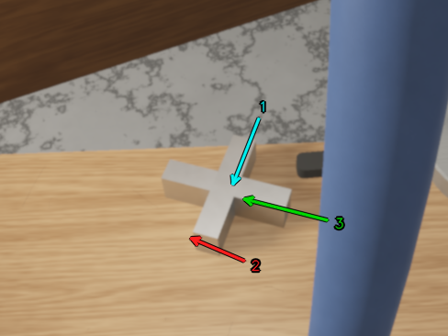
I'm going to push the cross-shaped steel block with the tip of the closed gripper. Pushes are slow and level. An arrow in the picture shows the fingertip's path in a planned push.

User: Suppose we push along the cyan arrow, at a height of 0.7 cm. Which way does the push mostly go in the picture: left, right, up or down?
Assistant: down

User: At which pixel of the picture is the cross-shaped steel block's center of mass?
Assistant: [226, 193]

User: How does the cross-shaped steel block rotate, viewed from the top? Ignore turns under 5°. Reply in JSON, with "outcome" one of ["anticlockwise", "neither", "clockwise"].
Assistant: {"outcome": "neither"}
